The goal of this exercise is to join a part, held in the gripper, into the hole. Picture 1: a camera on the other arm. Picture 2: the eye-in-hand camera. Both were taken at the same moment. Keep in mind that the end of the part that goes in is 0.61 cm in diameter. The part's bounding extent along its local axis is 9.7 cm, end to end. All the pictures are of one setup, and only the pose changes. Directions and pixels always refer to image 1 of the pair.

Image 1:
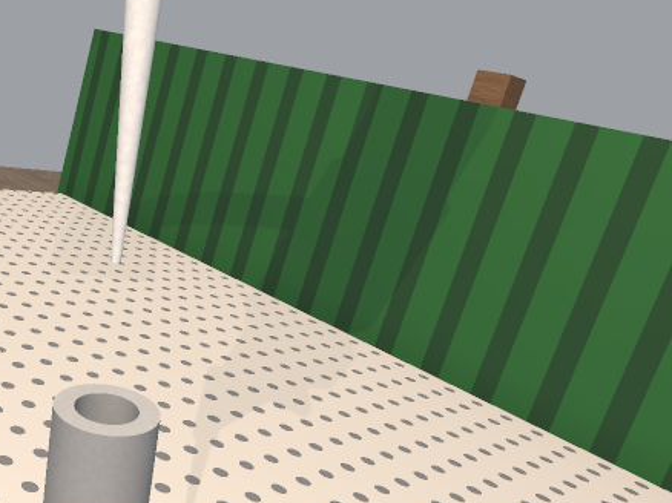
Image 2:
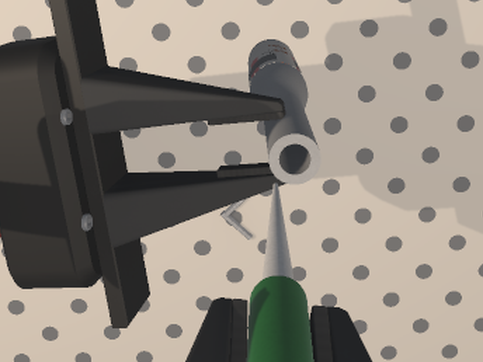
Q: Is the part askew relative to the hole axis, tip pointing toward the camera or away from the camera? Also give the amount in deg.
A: Away, 2.3°
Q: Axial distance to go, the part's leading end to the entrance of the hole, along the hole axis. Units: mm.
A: 22 mm

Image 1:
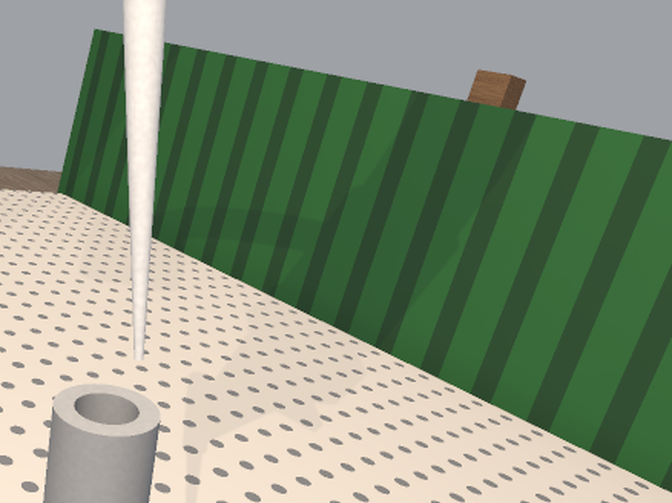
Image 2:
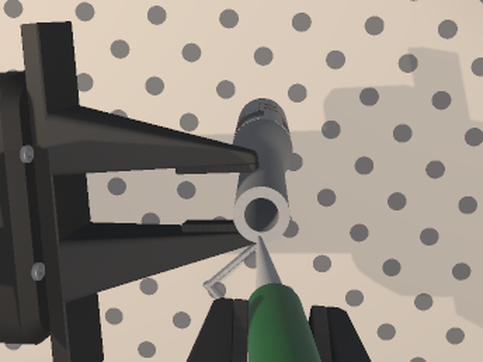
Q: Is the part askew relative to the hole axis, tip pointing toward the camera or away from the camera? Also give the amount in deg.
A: Toward, 2.7°
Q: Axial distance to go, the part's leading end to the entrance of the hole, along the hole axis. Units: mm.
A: 8 mm

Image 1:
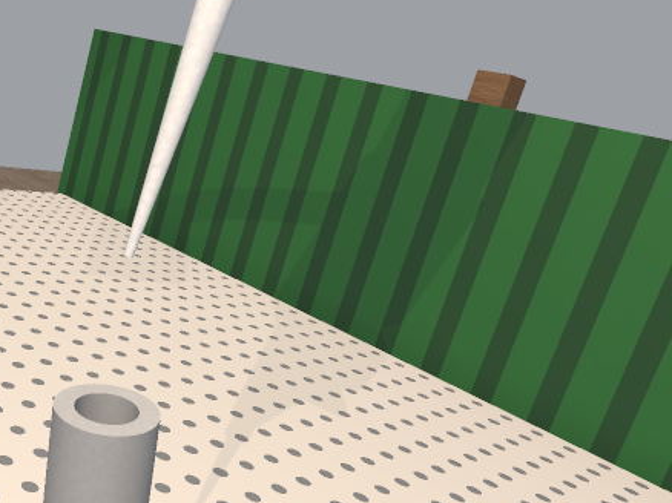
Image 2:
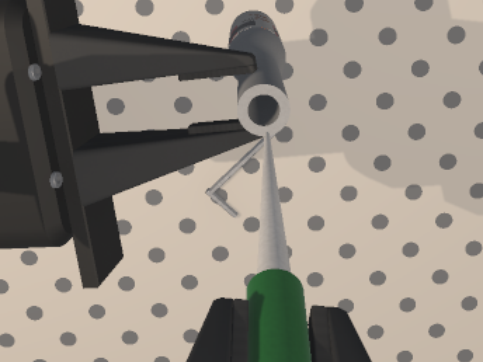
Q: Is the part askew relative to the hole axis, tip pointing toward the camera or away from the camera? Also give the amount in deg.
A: Away, 1.3°
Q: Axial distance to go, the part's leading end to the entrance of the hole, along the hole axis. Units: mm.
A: 21 mm

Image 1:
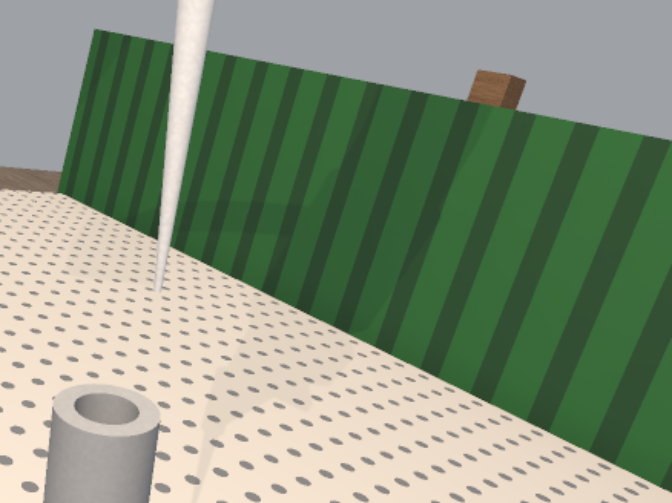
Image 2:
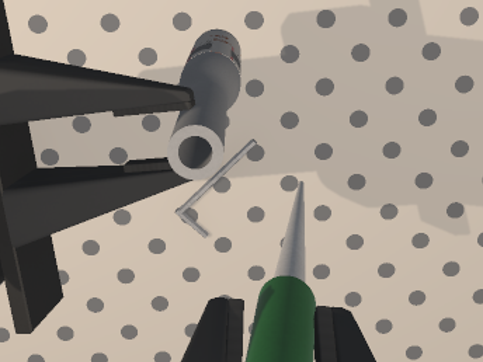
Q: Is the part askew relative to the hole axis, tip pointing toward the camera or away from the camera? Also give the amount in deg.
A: Away, 7.5°
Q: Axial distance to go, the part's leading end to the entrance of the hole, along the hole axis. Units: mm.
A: 9 mm

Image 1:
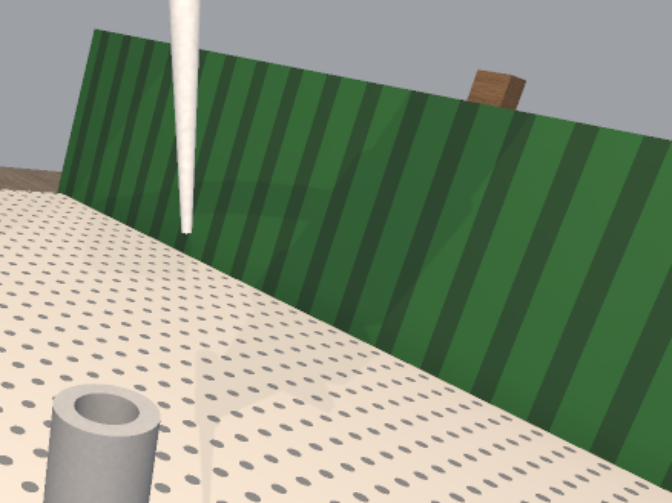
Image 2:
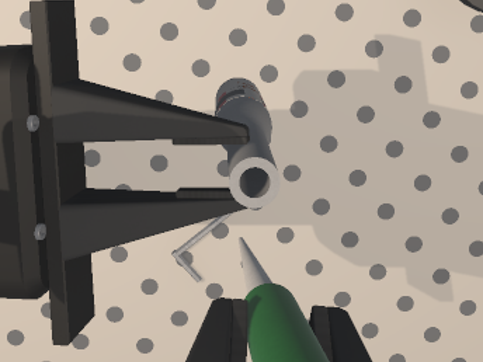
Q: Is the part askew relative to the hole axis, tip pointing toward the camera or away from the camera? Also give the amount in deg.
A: Toward, 2.2°
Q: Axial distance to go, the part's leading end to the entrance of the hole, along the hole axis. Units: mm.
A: 26 mm

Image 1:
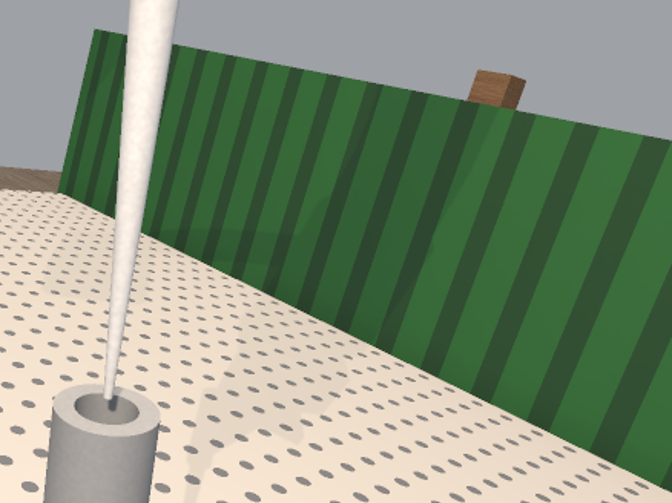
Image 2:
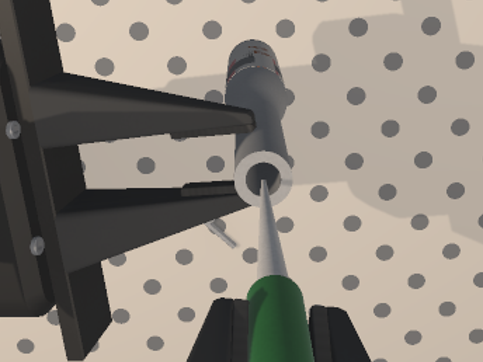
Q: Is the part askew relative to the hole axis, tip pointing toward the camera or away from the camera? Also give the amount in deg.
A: 0.0°
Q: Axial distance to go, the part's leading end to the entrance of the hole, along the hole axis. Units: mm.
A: 2 mm
